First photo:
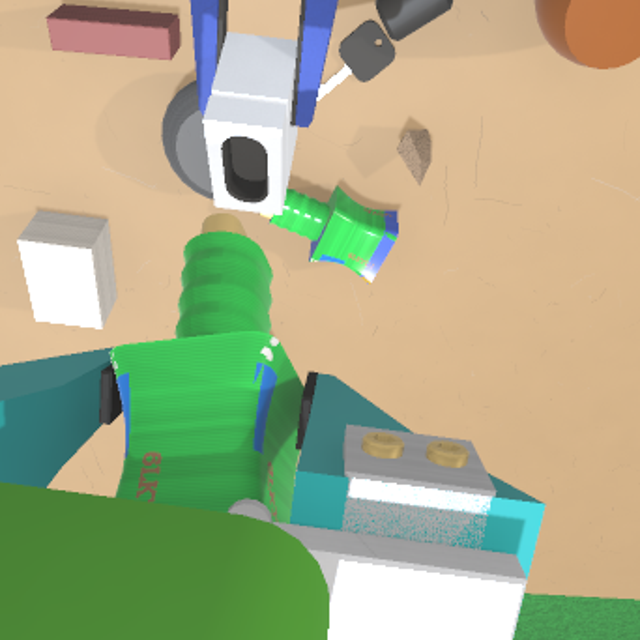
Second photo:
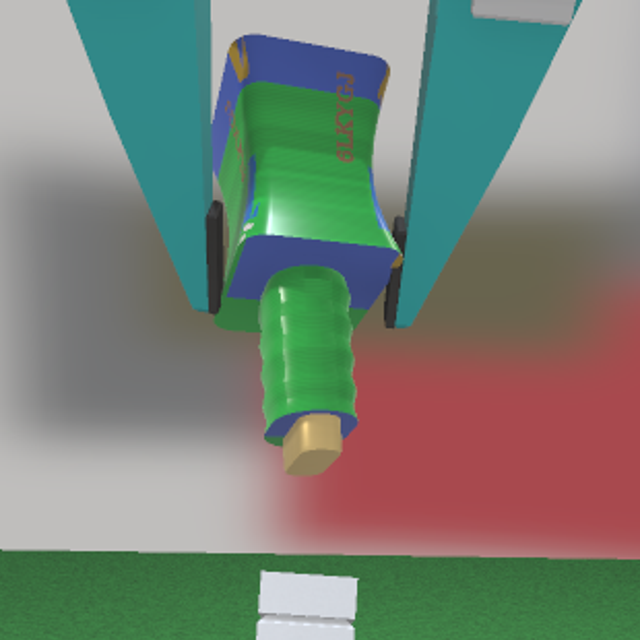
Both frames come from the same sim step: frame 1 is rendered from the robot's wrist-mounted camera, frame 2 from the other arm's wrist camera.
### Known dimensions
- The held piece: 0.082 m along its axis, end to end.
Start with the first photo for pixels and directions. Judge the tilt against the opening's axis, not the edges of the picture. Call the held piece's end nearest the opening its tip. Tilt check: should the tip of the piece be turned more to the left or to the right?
right
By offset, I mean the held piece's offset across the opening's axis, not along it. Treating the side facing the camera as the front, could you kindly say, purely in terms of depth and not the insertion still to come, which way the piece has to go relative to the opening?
Toward the back
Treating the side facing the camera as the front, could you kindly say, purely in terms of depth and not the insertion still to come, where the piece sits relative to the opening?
In front of it
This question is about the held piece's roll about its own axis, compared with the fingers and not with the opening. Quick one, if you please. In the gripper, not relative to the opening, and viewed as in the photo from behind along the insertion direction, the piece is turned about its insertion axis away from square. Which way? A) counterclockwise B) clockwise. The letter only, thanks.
A
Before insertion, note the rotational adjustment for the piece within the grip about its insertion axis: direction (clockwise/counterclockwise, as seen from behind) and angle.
Clockwise, 15°
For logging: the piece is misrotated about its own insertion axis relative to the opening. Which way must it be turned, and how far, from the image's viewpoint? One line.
clockwise 15 degrees
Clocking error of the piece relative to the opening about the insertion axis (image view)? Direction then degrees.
CCW 15 deg
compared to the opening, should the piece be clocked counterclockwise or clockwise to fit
clockwise
